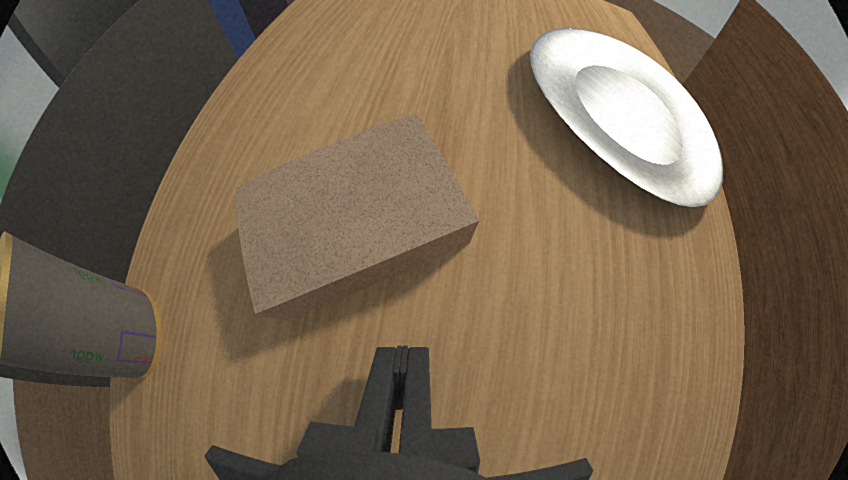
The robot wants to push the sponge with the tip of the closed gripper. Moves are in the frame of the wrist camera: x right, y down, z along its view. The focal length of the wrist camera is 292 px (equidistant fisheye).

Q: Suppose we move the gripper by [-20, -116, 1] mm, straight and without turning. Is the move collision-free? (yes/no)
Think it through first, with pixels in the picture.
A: Path of the gripper's tip: [403, 364] to [360, 107]
Height above the table: 13 mm to 52 mm
After 36 mm, a finger hits the sponge at [363, 267].
Answer: no

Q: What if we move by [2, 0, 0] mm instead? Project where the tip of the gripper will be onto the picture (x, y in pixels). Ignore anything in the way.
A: [408, 364]
